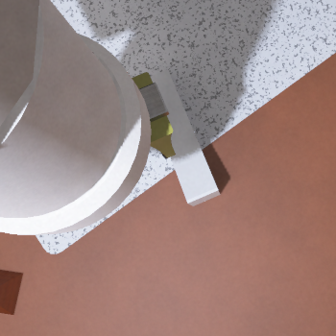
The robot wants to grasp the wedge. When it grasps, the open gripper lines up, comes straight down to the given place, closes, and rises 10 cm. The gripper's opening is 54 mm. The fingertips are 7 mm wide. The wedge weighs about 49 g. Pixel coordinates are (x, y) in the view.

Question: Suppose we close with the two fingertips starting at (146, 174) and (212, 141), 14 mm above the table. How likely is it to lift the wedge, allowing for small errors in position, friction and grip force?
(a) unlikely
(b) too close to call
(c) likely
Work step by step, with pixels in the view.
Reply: Way in: clear.
The fingers overlap it by 18 mm from their tips.
Width at the pads: 22 mm
Once gripped, the pads press on it head-on.
Weight: about 49 g
Center of mass: (186, 151), 2 mm horizontally from the middle of where it's gripped
The pads can hold that.
Answer: c
